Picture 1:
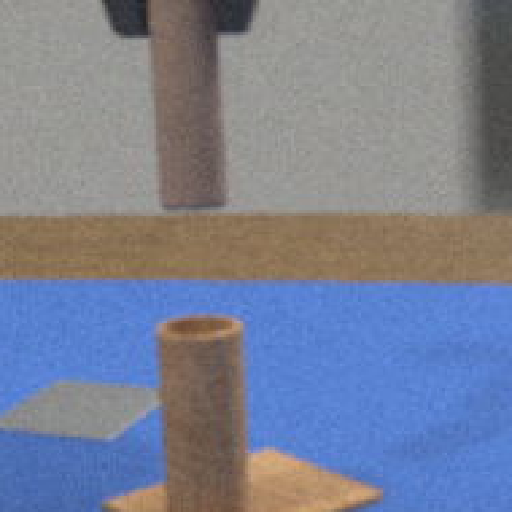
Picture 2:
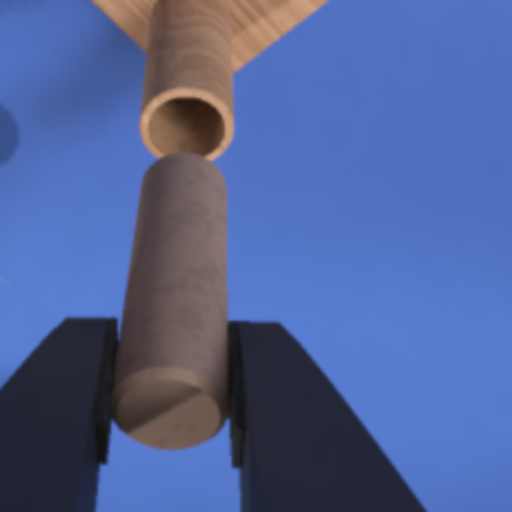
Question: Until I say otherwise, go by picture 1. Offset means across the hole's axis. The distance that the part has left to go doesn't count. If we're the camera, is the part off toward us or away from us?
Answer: away from us

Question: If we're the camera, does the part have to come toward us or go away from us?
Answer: toward us

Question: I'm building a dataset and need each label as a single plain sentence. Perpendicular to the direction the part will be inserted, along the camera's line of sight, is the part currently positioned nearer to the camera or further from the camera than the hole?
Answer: It is positioned further from the camera.

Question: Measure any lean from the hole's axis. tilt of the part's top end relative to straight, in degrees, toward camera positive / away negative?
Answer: -7°

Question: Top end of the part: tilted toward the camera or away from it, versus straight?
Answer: Away
